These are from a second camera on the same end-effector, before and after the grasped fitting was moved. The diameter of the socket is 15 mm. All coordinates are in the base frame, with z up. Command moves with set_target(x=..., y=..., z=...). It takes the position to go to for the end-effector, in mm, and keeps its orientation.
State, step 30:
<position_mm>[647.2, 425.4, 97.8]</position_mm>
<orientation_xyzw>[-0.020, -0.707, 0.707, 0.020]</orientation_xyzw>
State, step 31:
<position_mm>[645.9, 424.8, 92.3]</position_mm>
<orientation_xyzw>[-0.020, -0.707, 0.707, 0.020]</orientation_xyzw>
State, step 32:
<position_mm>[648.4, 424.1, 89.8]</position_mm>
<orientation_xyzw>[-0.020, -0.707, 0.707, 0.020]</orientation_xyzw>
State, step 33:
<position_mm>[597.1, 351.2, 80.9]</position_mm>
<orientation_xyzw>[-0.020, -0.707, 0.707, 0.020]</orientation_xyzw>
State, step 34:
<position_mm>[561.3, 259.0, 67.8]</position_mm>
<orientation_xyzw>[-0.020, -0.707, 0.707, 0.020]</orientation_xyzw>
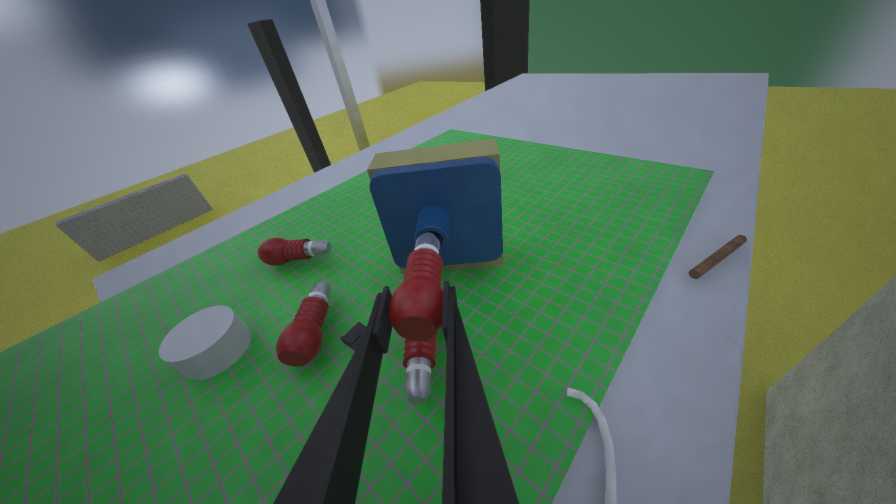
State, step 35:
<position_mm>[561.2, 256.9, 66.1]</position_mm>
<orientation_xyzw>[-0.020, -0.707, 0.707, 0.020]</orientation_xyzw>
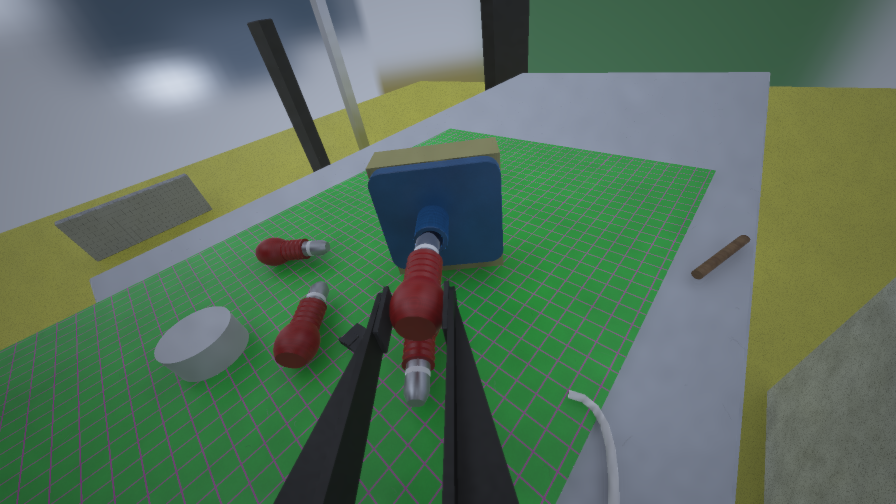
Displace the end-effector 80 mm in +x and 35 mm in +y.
set_target(x=641.2, y=291.9, z=66.1)
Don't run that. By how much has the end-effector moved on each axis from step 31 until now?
[-84.7, -167.9, -26.2]
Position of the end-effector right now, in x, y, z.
[561.2, 256.9, 66.1]
